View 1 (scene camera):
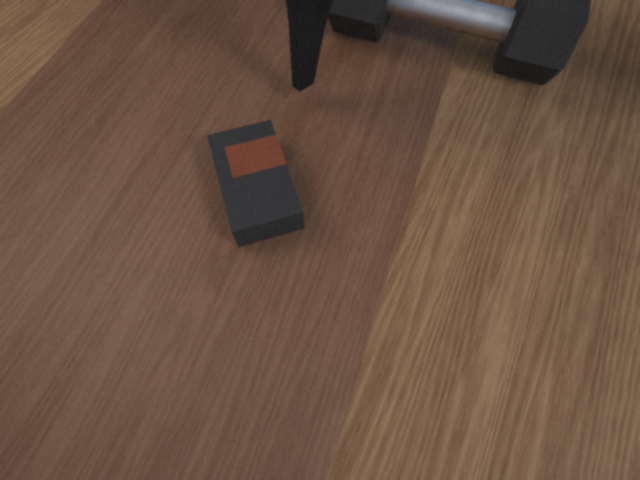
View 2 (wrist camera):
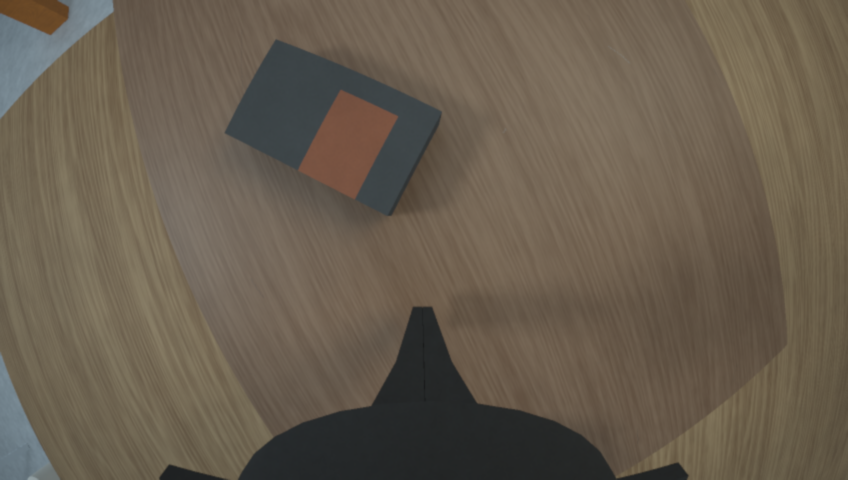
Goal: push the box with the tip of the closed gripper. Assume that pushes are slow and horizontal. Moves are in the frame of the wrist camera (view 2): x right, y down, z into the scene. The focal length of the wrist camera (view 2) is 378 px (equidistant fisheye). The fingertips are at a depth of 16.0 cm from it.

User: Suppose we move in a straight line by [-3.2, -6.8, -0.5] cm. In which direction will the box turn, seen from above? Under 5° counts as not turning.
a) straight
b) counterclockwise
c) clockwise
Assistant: b
